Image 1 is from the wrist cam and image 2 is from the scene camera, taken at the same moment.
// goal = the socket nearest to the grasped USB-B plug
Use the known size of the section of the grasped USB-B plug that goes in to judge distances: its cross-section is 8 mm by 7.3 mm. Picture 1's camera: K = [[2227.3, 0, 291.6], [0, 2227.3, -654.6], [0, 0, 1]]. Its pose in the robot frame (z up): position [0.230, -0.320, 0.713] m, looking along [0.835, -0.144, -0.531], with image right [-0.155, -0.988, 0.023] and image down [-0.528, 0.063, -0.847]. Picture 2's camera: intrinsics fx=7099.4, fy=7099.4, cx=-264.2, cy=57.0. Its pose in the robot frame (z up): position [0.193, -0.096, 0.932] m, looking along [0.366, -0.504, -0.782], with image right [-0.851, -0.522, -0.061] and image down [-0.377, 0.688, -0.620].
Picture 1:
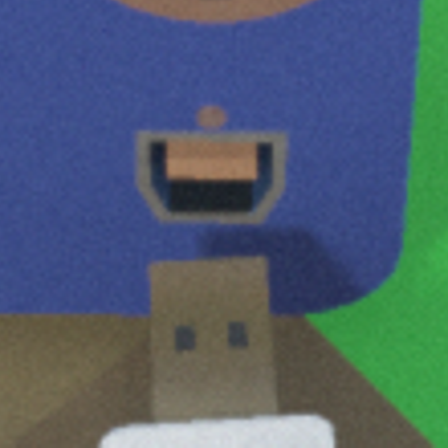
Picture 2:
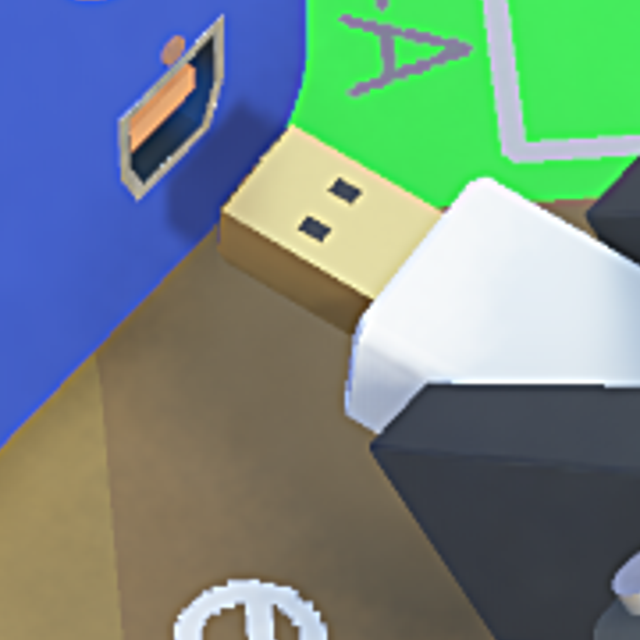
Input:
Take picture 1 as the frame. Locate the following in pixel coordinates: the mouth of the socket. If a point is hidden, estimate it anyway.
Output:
[211, 177]
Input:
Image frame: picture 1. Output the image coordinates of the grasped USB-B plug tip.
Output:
[207, 285]
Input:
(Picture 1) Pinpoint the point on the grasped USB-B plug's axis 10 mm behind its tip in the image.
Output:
[214, 427]
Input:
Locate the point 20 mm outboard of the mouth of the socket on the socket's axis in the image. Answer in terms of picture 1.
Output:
[203, 443]
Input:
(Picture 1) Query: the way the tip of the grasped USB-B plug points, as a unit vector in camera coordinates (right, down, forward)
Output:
[-0.08, -0.61, 0.79]
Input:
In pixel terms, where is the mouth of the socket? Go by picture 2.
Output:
[172, 116]
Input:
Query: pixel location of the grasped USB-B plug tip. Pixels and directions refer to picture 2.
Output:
[249, 197]
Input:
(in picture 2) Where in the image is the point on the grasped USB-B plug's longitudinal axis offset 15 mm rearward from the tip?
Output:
[450, 315]
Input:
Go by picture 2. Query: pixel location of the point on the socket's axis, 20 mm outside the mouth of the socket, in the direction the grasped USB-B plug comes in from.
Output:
[427, 271]
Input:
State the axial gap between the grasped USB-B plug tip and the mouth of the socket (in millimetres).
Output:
6.2
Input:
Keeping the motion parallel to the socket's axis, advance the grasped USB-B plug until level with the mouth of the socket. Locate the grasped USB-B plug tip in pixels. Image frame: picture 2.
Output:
[171, 150]
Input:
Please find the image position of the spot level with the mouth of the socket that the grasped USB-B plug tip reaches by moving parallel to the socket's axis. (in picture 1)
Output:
[209, 209]
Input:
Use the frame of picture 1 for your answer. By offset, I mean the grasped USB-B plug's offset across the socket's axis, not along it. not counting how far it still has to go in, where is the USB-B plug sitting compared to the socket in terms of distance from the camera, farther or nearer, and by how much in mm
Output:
farther, 3.5 mm
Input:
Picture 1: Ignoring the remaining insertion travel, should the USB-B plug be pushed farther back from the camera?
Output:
No.
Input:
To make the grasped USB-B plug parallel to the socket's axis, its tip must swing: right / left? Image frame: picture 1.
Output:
Right
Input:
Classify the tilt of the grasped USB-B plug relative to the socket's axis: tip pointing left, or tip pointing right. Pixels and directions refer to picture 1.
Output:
Left
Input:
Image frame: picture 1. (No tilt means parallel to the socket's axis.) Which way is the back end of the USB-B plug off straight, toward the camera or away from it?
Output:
Away from the camera, by 5.3°.
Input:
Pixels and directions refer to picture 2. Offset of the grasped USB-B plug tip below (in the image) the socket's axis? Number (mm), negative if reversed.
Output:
1.9
